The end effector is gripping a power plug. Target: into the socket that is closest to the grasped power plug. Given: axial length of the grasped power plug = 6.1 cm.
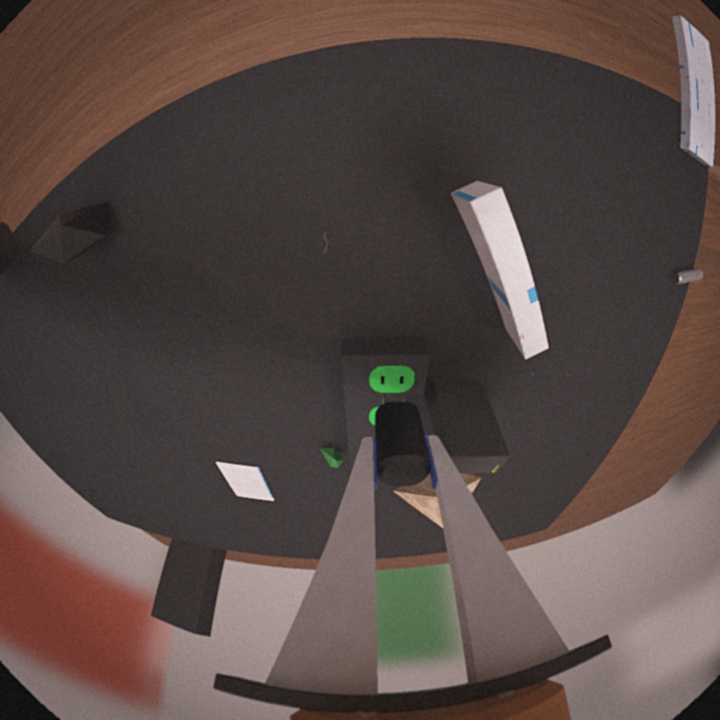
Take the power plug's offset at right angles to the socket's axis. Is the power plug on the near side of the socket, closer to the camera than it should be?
Yes

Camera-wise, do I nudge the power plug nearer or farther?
farther

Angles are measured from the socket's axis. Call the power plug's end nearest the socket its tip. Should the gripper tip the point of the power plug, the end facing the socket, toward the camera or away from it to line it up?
Toward the camera

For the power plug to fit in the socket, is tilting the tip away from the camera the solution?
No
